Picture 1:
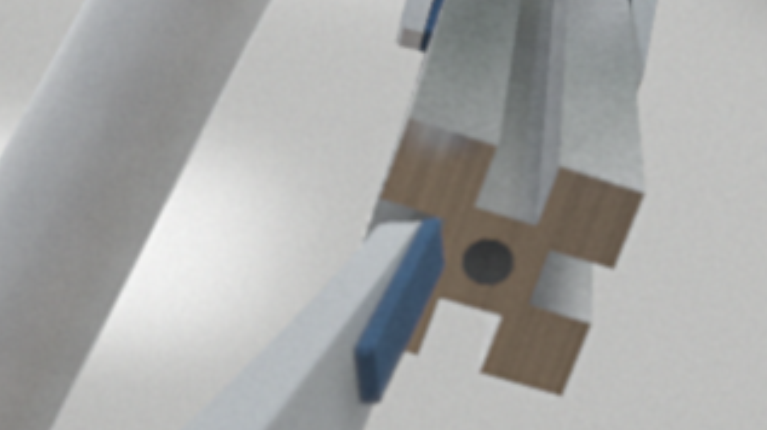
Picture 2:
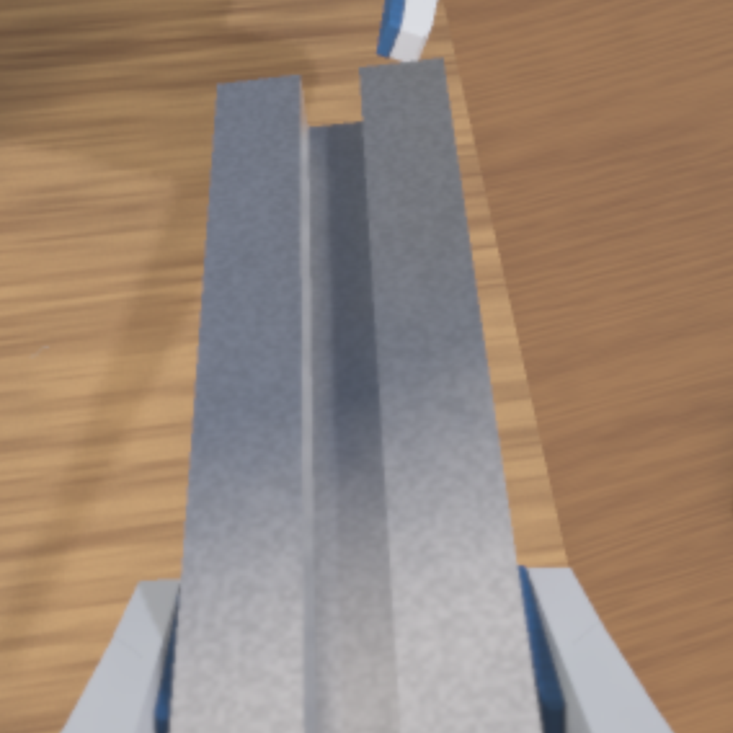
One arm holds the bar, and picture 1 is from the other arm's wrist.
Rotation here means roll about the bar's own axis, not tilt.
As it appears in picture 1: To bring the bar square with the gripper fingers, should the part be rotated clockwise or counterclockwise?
counterclockwise

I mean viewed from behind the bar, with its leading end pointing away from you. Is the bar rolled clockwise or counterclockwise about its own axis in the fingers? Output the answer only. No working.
counterclockwise

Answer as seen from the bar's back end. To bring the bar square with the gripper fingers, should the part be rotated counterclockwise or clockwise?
clockwise

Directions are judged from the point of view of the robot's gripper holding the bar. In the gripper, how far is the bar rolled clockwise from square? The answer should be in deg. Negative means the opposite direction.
-5

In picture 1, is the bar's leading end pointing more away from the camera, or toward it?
toward
